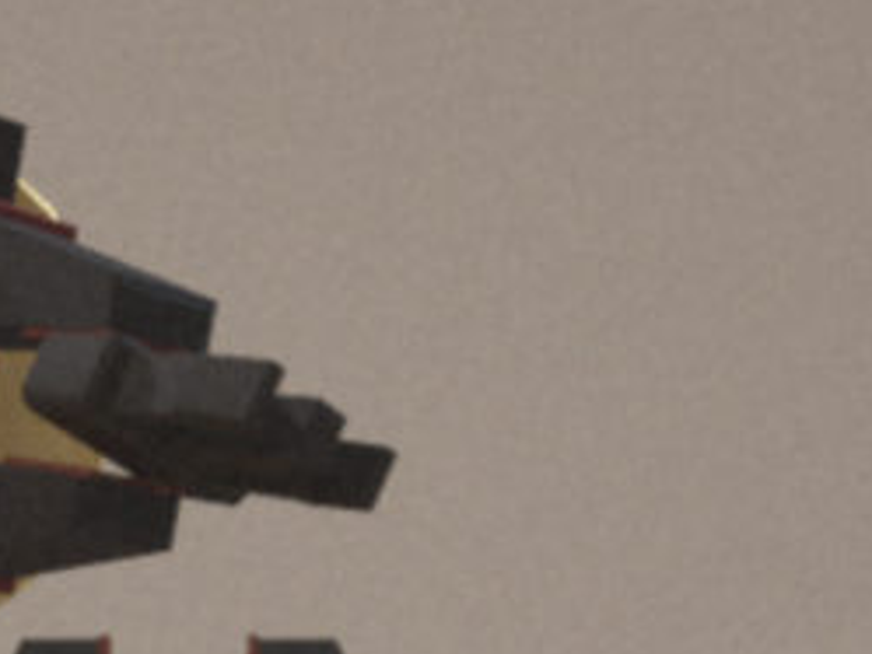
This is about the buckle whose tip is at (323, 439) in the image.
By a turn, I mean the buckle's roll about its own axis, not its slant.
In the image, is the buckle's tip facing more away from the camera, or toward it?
Toward

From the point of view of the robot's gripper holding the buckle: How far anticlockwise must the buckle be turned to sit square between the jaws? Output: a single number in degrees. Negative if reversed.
-17
